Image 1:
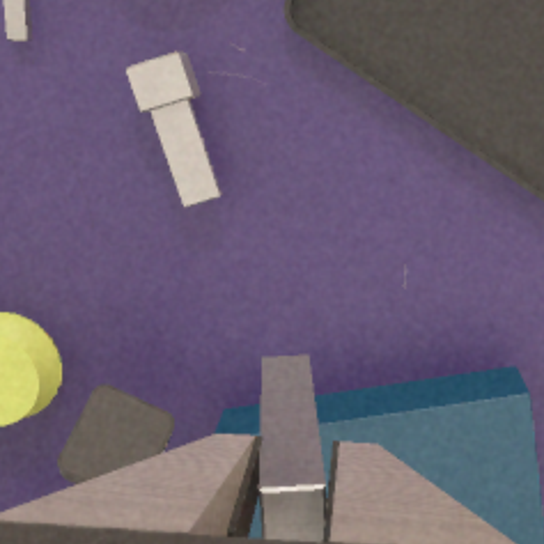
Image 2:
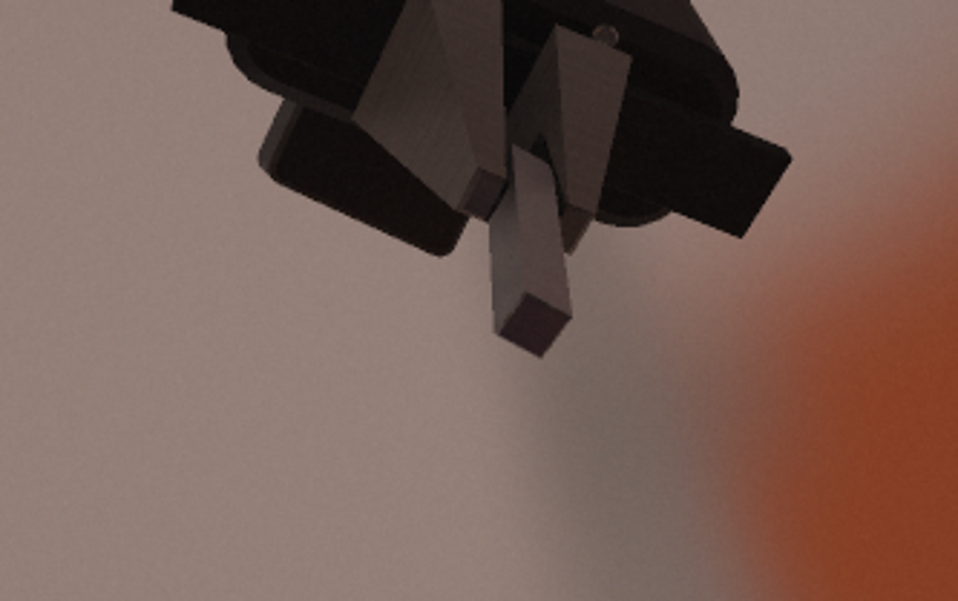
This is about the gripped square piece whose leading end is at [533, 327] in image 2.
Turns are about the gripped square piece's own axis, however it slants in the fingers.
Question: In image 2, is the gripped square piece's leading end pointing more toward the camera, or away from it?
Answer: toward
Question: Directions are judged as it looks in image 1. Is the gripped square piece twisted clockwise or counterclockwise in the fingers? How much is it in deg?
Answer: 6 degrees counterclockwise
